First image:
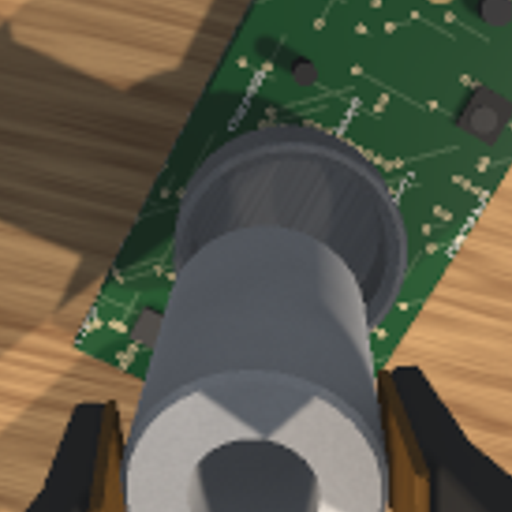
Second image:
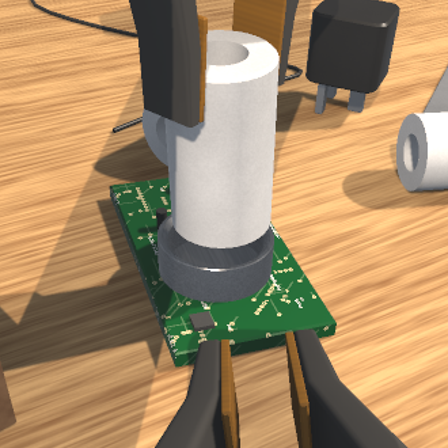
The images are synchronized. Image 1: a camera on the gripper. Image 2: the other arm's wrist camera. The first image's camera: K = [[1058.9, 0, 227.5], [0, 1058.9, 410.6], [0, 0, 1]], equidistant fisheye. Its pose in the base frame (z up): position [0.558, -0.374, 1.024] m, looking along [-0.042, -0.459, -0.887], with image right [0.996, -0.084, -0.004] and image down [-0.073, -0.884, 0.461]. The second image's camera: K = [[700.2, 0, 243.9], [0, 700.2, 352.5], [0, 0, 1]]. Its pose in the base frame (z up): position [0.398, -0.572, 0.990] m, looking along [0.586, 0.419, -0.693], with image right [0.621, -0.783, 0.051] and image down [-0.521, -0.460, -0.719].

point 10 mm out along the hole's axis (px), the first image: [294, 277]
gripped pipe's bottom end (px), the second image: [221, 217]
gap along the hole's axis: 12.6 mm
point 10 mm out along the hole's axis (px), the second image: [216, 210]
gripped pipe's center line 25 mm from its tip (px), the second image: [220, 152]
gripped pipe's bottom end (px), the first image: [265, 320]
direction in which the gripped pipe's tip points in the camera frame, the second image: [-0.02, 0.69, 0.72]
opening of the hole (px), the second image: [216, 234]
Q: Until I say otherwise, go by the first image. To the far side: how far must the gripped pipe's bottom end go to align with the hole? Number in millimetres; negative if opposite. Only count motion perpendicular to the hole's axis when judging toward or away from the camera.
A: -6.3
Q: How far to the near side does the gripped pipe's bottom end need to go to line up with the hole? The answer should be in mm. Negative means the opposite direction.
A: 6.3
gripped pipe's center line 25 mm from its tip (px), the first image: [261, 384]
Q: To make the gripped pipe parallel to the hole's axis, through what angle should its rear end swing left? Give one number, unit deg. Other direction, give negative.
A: -3
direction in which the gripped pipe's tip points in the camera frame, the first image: [0.06, -0.46, 0.88]
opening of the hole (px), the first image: [291, 257]
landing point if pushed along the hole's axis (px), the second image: [220, 247]
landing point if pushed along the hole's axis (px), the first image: [263, 293]
